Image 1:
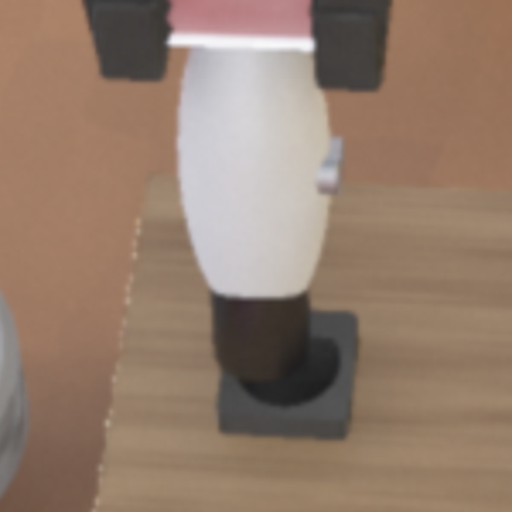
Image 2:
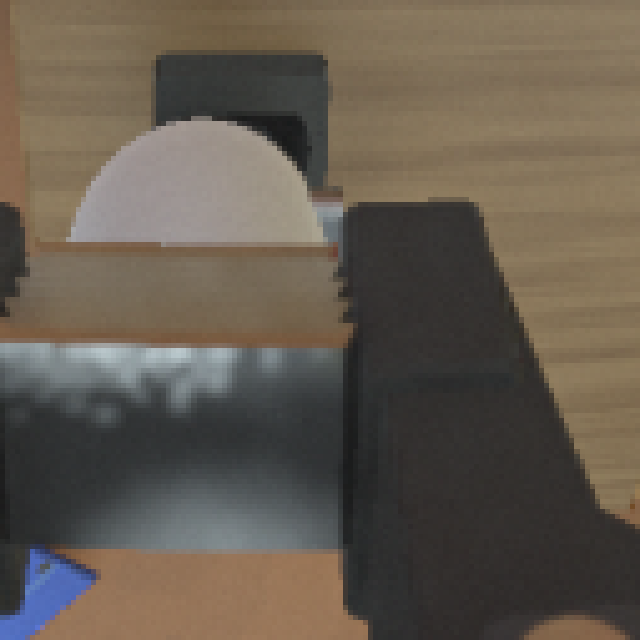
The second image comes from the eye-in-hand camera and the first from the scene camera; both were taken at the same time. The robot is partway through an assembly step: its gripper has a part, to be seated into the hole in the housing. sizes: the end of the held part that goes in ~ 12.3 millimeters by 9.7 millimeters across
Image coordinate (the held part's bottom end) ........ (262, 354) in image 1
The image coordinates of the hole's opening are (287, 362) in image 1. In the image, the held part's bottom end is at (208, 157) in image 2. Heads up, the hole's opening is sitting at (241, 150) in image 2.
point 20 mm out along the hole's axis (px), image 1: (278, 268)
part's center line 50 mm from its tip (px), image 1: (248, 12)
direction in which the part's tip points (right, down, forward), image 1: [0.01, 0.87, 0.49]
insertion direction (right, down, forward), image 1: [0.02, 0.65, 0.76]
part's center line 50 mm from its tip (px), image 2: (184, 346)
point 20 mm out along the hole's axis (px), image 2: (243, 279)
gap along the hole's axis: 1 mm
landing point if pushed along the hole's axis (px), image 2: (208, 149)
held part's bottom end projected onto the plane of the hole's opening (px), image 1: (262, 360)
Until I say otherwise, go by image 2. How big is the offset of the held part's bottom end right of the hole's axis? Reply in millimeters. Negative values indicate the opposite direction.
-3
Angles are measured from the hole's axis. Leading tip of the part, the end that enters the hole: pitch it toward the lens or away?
Toward the lens
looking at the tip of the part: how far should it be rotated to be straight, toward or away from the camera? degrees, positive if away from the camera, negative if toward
-20°
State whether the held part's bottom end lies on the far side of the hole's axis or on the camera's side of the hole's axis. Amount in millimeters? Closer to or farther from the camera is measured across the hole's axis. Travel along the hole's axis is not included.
0 mm
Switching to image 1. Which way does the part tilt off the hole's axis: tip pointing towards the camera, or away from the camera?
towards
